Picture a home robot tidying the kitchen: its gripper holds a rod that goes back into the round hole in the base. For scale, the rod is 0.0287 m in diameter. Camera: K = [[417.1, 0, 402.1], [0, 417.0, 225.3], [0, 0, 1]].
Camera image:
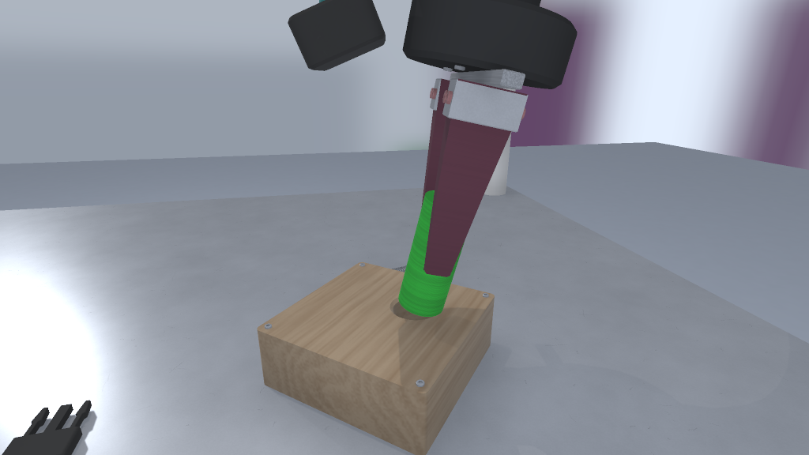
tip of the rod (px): (420, 302)
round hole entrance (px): (415, 306)
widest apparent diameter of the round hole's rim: 44 px
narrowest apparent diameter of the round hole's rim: 23 px
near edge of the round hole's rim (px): (414, 318)
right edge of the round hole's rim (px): (437, 307)
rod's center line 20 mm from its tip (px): (428, 275)
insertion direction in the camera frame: [0.00, 0.94, 0.33]
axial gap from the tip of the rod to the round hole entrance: 10 mm
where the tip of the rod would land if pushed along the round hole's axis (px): (420, 316)
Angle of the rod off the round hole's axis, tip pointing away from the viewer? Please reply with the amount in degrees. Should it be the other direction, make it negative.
5
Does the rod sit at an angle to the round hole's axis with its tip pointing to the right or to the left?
left
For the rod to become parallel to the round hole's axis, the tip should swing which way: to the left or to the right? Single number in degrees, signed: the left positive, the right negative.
-13
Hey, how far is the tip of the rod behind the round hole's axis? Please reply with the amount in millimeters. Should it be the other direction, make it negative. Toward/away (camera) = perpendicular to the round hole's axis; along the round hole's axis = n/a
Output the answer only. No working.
-12
